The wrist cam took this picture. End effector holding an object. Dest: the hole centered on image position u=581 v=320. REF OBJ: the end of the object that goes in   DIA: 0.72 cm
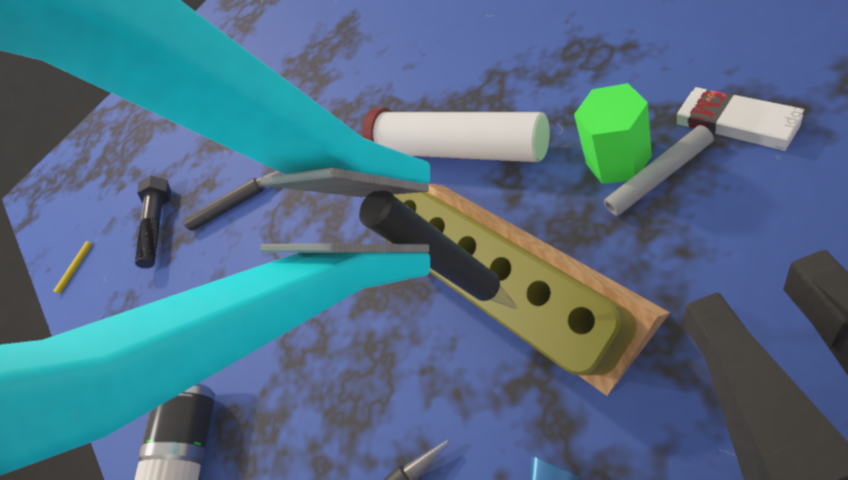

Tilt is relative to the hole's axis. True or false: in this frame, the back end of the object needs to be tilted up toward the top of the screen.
False

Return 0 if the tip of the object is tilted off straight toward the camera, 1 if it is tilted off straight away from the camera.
0

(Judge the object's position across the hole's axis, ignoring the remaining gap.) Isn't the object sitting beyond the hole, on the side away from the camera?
Yes
